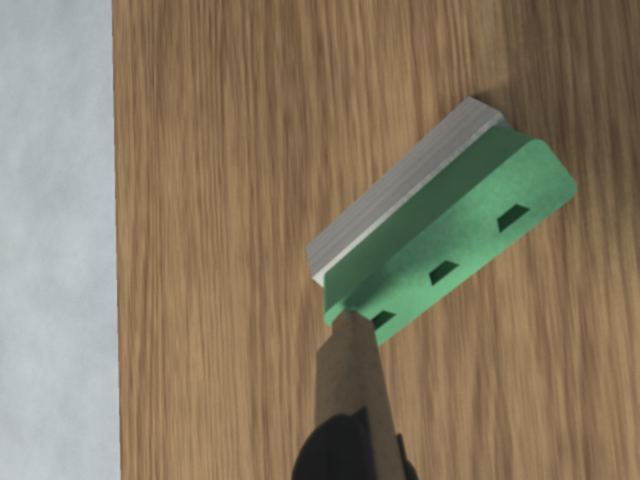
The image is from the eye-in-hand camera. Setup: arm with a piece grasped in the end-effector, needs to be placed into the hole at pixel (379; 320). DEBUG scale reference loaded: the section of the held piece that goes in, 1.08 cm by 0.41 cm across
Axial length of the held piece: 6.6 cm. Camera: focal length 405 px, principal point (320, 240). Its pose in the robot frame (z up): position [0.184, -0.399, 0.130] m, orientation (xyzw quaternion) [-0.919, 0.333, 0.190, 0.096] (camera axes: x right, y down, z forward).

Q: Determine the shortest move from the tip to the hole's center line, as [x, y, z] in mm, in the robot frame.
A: [5.7, -11.5, -8.3]
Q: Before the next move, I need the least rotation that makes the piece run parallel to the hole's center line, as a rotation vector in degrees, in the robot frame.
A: [0, 0, 0]
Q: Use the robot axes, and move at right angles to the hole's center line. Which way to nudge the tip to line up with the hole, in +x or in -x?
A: +x
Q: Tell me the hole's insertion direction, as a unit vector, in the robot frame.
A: [0.00, 0.58, -0.81]
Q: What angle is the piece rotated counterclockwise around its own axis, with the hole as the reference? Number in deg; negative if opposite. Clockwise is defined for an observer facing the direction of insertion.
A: 9.3
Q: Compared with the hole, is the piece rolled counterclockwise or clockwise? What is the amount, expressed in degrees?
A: counterclockwise, 9.3 degrees
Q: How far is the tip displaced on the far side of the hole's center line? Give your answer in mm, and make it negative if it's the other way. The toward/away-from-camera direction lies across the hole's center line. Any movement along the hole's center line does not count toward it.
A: -8
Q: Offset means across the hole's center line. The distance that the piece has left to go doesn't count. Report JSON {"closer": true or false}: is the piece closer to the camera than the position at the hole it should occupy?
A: {"closer": true}
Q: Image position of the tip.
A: (342, 318)
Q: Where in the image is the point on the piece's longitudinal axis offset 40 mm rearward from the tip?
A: (350, 411)
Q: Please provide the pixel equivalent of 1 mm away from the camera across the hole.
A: 2.3
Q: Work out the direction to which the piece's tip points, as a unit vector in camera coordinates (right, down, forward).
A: [0.00, -0.40, 0.92]
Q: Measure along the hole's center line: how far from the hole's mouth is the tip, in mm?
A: 7 mm
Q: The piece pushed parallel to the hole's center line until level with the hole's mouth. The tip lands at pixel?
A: (341, 306)
